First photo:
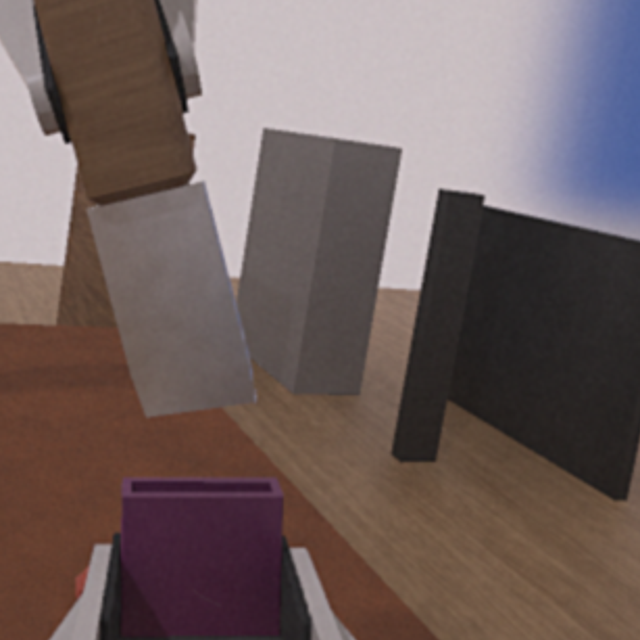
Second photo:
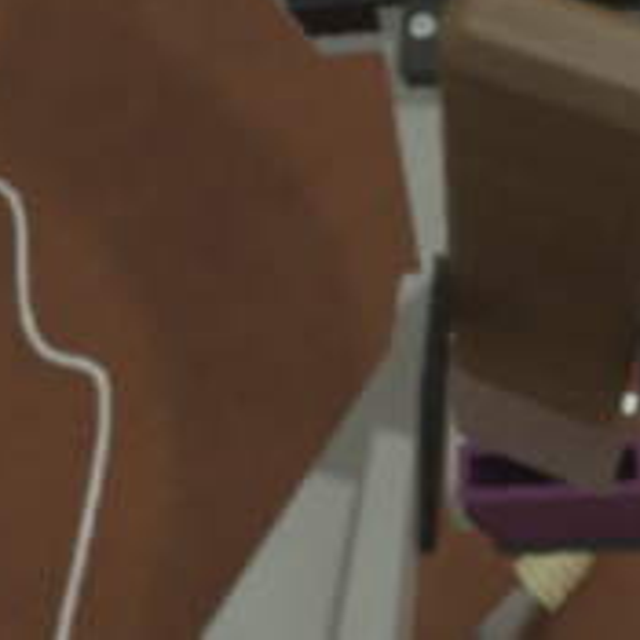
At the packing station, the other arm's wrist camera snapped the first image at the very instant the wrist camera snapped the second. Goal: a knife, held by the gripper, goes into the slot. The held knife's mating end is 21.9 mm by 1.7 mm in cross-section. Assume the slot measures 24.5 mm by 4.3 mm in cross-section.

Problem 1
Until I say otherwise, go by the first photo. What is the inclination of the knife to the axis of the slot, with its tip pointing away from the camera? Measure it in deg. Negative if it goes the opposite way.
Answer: 1
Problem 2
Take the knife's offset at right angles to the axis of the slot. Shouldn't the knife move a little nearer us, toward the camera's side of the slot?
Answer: Yes
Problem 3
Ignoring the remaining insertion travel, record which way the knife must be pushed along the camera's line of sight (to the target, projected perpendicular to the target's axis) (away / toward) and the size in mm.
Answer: Toward, 2 mm
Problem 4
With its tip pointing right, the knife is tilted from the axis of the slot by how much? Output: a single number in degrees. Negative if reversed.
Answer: 15
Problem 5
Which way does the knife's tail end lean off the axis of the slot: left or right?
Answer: Left
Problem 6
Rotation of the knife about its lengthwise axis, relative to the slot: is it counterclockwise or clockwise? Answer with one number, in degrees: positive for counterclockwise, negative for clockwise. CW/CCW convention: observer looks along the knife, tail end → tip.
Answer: -20
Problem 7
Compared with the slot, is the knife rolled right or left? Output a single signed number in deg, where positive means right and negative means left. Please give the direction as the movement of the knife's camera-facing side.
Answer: -20
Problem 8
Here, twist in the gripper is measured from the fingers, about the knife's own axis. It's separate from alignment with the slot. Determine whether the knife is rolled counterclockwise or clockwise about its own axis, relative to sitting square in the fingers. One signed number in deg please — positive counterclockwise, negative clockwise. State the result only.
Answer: -20
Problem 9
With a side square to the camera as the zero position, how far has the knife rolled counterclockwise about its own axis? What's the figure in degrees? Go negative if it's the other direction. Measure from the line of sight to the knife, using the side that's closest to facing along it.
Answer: -21
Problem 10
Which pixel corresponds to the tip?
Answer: (200, 409)
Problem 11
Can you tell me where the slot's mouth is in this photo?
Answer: (201, 487)
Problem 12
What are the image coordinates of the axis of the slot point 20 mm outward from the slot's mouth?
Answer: (203, 373)
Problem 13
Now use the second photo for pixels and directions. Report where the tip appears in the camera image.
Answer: (530, 462)
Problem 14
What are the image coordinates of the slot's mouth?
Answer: (551, 467)
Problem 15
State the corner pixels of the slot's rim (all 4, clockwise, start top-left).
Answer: (467, 454), (636, 445), (638, 480), (467, 489)
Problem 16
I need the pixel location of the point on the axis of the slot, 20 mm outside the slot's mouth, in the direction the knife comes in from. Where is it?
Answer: (516, 426)
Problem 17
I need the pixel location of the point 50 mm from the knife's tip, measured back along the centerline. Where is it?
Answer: (543, 333)
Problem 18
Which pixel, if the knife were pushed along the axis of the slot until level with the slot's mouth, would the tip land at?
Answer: (553, 487)
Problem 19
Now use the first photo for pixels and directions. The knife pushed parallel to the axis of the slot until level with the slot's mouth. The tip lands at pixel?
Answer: (199, 480)
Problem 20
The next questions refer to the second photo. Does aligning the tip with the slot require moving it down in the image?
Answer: No
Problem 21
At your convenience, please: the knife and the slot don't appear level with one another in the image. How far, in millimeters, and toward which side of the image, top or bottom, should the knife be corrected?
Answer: Toward the top, 2 mm
